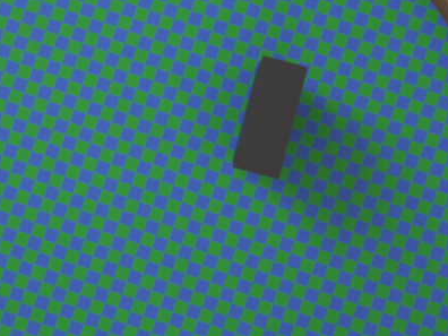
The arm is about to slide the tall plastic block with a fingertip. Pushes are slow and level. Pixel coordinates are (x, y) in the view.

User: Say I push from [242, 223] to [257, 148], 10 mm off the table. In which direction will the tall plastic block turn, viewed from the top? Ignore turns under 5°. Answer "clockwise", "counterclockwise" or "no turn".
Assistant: no turn
